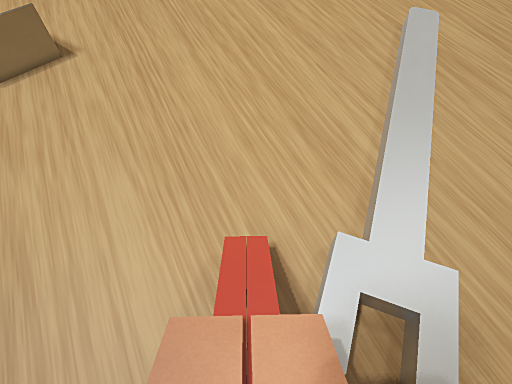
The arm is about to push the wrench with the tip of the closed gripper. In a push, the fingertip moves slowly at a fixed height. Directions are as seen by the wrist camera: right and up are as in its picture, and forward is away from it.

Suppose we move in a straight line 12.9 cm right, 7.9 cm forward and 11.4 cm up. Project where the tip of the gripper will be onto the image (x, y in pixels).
[428, 69]

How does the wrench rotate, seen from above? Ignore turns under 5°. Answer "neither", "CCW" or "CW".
CW
